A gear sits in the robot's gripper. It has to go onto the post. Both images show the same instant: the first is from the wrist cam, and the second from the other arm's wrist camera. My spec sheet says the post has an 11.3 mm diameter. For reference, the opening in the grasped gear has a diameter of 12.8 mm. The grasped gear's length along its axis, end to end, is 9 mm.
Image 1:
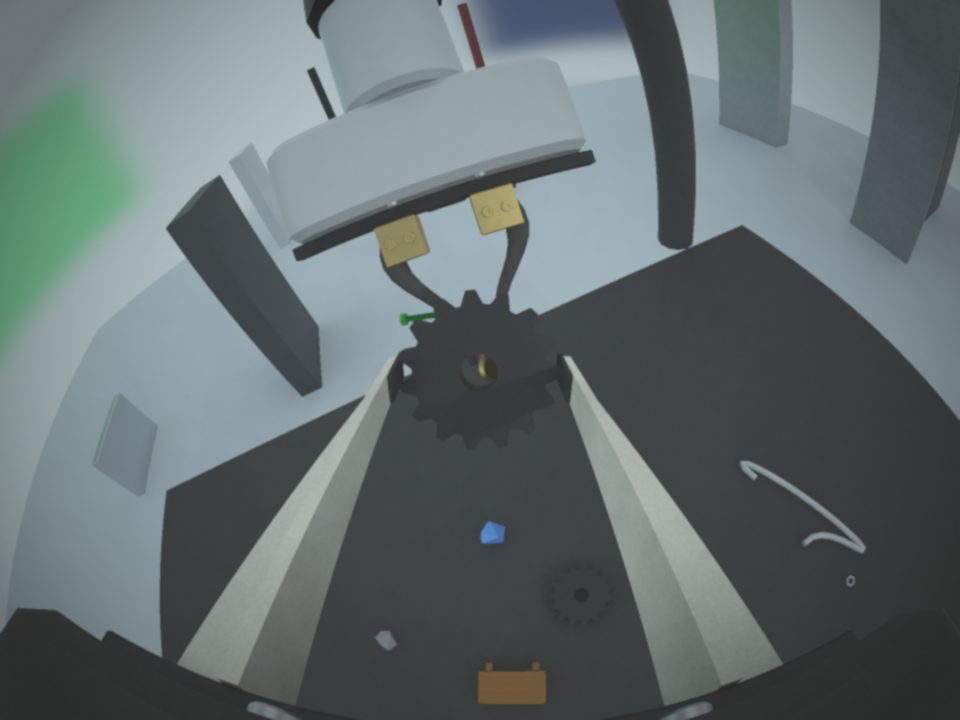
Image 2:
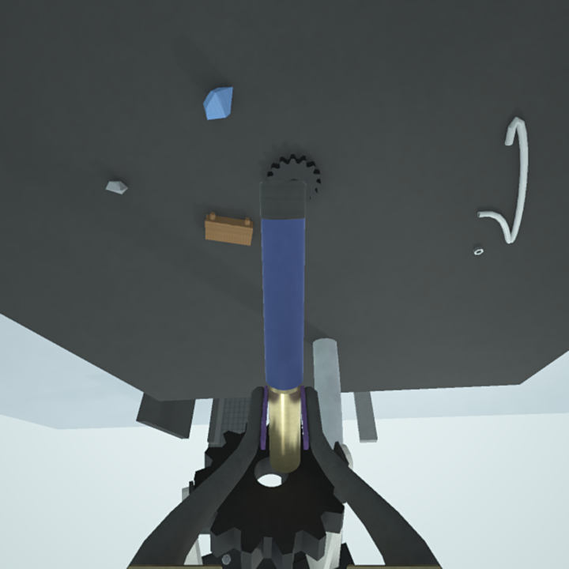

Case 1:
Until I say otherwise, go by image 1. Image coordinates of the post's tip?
(494, 367)
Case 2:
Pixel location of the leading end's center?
(480, 368)
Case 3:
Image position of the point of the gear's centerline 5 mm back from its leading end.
(479, 371)
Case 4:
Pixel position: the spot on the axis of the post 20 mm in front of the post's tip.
(496, 379)
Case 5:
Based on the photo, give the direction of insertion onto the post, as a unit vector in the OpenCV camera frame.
[0.00, -0.17, 0.99]
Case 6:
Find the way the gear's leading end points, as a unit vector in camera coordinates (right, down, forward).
[0.06, -0.16, 0.99]
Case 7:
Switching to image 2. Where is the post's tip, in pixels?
(285, 463)
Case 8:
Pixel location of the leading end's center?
(271, 470)
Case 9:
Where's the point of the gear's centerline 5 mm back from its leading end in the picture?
(271, 481)
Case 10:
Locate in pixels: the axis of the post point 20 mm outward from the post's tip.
(285, 503)
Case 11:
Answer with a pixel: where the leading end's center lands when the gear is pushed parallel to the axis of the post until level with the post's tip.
(271, 467)
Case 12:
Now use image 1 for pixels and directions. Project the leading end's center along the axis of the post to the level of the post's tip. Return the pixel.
(480, 367)
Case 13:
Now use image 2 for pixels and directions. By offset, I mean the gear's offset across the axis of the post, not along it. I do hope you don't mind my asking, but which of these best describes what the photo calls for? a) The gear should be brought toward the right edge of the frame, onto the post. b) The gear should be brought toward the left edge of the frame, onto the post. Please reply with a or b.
a
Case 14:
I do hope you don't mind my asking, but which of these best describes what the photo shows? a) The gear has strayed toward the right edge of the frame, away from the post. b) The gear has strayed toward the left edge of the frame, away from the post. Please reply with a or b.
b
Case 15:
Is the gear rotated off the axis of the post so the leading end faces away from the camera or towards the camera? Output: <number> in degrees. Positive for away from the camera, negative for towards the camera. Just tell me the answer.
1
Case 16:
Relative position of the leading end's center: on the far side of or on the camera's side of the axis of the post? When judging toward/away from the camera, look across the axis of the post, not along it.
camera's side
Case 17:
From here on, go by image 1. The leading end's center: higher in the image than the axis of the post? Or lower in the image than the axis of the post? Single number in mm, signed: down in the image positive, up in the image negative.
-0.1
